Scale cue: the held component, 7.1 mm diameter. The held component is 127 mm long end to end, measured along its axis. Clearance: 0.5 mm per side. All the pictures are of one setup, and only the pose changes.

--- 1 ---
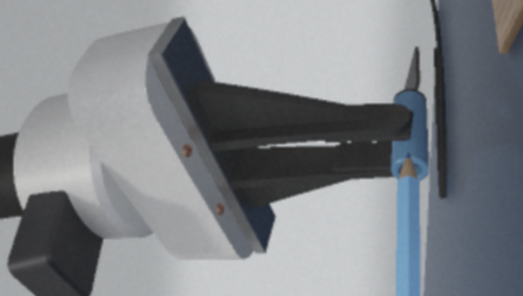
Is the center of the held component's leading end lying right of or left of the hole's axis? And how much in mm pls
left, 1 mm

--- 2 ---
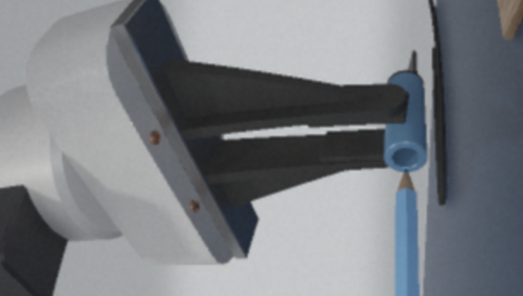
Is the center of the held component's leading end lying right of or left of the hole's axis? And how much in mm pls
0 mm

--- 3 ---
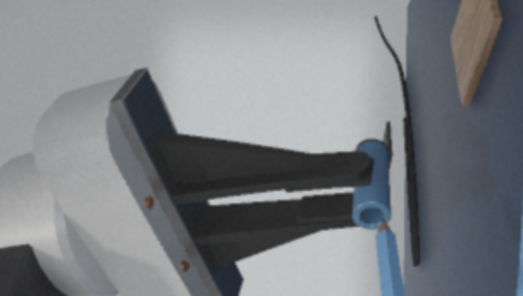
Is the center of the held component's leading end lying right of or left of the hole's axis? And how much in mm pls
right, 4 mm

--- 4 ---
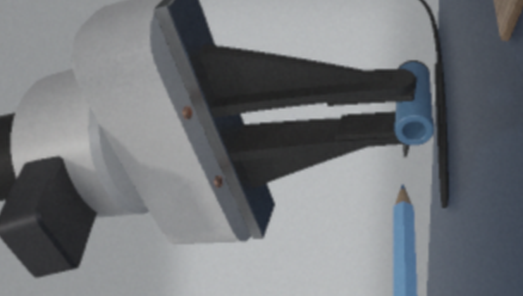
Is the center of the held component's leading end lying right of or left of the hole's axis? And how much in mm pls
left, 4 mm

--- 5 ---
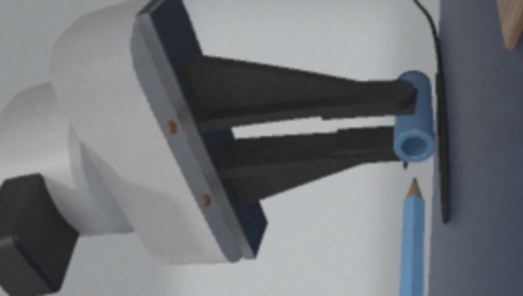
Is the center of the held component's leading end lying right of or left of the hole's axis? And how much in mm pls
0 mm

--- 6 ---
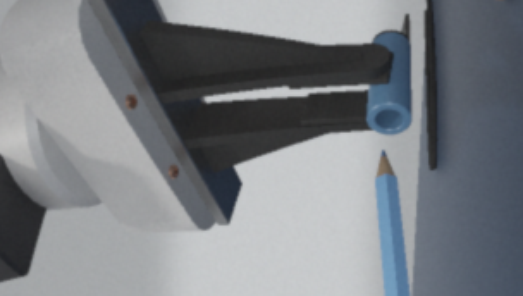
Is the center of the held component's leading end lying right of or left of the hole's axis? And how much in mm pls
left, 2 mm

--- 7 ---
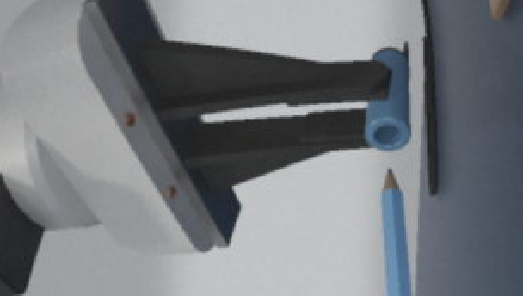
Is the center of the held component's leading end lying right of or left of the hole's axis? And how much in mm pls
right, 1 mm

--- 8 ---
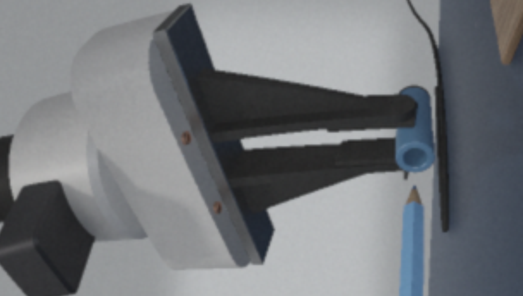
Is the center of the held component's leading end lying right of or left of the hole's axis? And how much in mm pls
0 mm
